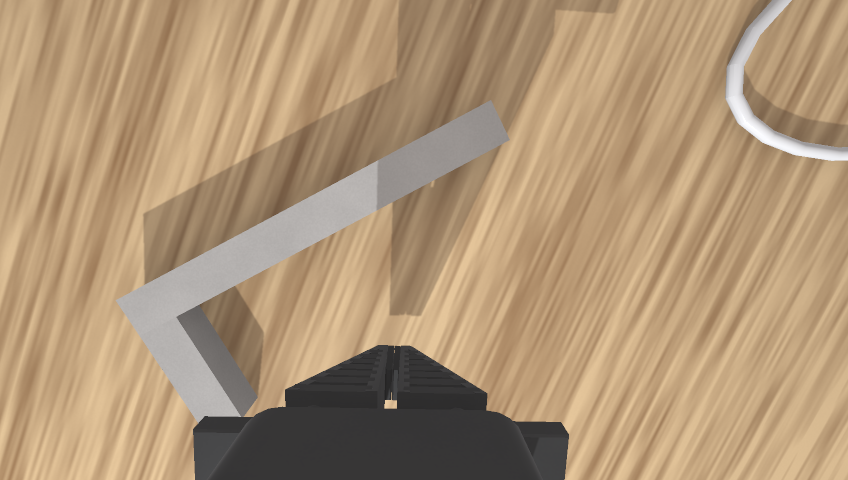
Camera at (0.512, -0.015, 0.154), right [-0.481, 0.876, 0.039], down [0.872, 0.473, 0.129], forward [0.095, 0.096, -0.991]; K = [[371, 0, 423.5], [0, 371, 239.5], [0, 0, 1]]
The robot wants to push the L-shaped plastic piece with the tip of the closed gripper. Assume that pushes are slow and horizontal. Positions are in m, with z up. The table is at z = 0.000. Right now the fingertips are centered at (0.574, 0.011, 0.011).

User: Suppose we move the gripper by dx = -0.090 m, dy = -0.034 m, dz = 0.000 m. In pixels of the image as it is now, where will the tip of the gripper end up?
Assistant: (427, 117)

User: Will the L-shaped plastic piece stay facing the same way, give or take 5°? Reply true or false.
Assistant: false
